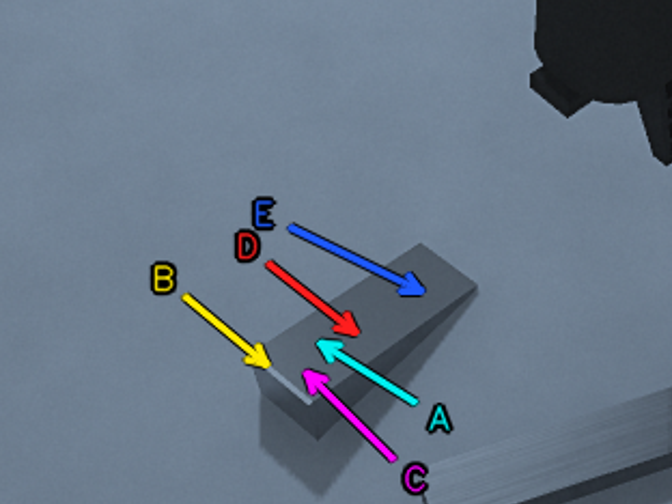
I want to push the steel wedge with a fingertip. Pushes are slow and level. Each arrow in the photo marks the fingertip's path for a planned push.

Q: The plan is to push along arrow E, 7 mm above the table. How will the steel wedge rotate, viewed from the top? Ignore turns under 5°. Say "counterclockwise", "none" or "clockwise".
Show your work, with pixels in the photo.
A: The push goes from (291, 228) to (420, 290).
In the photo, it goes mostly right.
The center of mass is at (347, 346). Projected to the push's height, it's at (348, 350).
The push's line passes above the center of mass.
Pushing right, above the center of mass, turns it clockwise.
Answer: clockwise
